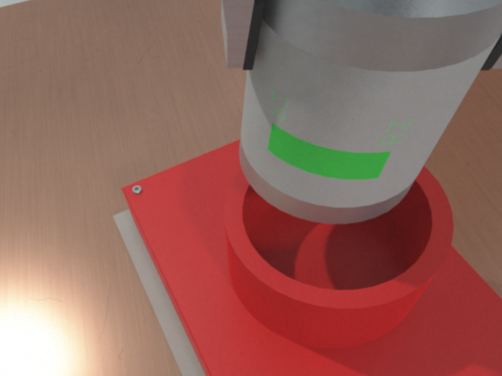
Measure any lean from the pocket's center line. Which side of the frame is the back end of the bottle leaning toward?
Right
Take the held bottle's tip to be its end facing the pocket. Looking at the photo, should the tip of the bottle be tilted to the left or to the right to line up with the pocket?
To the right.
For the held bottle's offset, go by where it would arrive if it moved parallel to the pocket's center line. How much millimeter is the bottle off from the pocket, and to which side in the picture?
5.9 mm to the left
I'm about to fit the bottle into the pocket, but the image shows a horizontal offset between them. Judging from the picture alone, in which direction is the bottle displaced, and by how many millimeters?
Left, 5.9 mm.
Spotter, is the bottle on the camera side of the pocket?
No
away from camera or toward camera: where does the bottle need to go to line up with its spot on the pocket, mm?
toward camera, 8.7 mm
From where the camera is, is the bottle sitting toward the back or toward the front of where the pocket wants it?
back
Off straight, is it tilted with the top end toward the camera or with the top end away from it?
Top away
